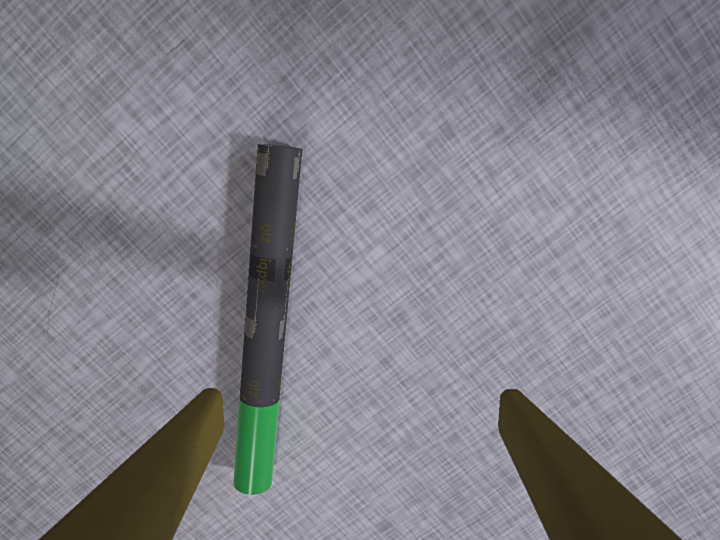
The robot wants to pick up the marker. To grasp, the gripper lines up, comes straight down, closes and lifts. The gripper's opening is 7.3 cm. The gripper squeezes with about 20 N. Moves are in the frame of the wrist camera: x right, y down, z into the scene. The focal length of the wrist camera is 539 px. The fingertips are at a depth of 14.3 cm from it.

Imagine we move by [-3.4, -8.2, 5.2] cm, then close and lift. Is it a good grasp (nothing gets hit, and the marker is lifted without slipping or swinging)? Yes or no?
Yes

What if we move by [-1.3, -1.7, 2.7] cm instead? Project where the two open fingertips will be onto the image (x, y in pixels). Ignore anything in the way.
[204, 335] and [436, 335]

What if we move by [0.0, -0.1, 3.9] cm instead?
[252, 376] and [469, 376]

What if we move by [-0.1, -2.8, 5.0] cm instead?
[255, 294] and [459, 295]

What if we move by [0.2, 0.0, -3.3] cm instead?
[193, 451] and [550, 452]
